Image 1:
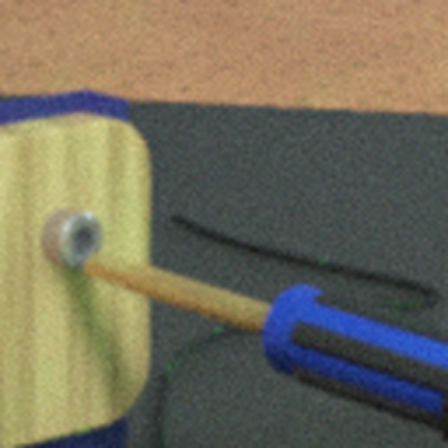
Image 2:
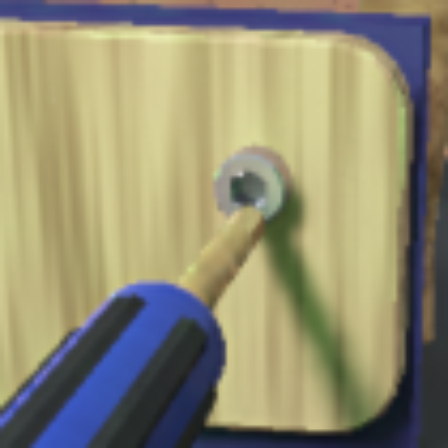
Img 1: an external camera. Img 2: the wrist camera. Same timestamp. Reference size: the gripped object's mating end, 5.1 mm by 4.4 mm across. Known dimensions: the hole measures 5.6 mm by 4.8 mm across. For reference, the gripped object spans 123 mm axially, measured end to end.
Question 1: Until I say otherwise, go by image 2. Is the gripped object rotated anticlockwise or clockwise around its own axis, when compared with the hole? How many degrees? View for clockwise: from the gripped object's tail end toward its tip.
Hard to tell from this view: probably between 20° clockwise and 8° anticlockwise. A closer look or another angle would help.
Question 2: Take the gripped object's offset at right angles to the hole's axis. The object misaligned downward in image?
Yes
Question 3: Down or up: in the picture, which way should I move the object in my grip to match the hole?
up
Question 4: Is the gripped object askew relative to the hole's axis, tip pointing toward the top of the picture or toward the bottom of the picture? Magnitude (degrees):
Up, 1°
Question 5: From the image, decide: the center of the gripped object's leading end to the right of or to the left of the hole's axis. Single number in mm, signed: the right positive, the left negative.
0.5
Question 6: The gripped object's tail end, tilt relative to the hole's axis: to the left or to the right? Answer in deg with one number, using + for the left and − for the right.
-1
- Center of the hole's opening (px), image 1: (83, 242)
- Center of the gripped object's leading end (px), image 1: (94, 264)
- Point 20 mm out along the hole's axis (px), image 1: (154, 263)
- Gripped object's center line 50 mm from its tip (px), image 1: (285, 327)
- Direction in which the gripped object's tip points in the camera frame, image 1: [-0.68, -0.12, 0.72]
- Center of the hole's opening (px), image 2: (248, 191)
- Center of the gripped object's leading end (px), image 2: (249, 222)
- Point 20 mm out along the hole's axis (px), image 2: (216, 227)
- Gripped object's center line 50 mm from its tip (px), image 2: (163, 341)
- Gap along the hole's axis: 2.6 mm
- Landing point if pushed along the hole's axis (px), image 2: (252, 217)
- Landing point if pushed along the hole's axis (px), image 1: (86, 261)
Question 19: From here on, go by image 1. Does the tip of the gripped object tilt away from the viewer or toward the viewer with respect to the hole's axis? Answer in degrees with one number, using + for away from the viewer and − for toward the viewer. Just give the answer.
-1
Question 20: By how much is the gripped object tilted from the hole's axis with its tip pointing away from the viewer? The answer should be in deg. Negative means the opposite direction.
-1
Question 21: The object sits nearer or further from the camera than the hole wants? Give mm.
Further, 1.9 mm.
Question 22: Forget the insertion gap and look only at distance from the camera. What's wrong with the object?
Too far from the camera.
